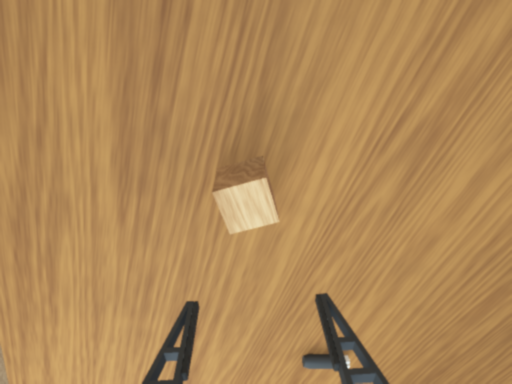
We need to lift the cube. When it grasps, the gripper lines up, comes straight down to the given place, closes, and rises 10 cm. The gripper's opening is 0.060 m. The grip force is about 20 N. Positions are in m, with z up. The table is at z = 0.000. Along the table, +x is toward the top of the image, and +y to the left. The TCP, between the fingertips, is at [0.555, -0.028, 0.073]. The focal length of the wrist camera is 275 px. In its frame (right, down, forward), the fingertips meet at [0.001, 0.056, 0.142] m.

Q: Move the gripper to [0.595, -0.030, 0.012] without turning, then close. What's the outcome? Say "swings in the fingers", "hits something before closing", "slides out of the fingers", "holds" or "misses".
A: holds

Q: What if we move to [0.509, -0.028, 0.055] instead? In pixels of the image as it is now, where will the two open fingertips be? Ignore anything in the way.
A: [210, 326] and [301, 320]

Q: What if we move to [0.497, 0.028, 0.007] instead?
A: [147, 285] and [220, 280]

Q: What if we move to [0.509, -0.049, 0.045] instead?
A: [242, 312] and [329, 307]

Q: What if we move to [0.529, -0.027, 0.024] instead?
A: [209, 270] and [293, 265]

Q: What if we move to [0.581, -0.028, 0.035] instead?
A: [203, 218] and [305, 213]

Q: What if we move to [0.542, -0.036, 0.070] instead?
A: [215, 313] and [324, 307]

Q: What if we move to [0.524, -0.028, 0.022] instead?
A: [213, 273] and [295, 268]
